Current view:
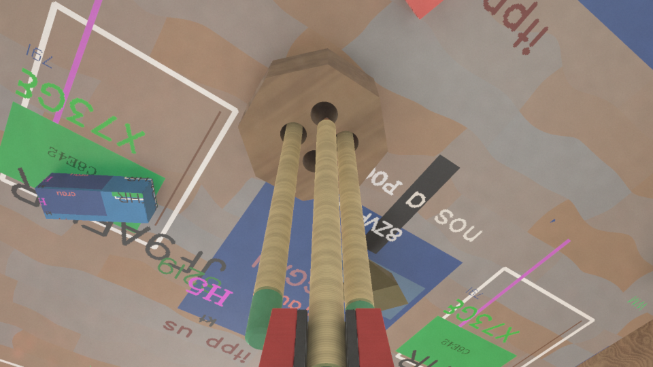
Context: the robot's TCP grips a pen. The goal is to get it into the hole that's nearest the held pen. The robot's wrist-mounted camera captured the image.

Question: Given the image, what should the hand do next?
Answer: It's lined up and straight, so guide it straight in.

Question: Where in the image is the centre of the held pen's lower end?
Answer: (326, 117)

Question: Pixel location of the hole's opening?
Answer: (324, 114)

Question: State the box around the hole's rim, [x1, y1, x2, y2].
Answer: [310, 101, 337, 127]

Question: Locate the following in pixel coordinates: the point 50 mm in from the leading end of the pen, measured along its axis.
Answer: (326, 172)

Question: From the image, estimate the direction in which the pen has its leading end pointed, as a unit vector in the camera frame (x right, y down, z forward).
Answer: [0.00, -0.53, 0.85]

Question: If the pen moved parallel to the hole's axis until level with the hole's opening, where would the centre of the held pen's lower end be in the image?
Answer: (326, 115)

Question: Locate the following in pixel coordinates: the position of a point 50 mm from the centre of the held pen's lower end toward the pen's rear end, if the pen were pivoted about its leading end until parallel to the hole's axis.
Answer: (326, 172)
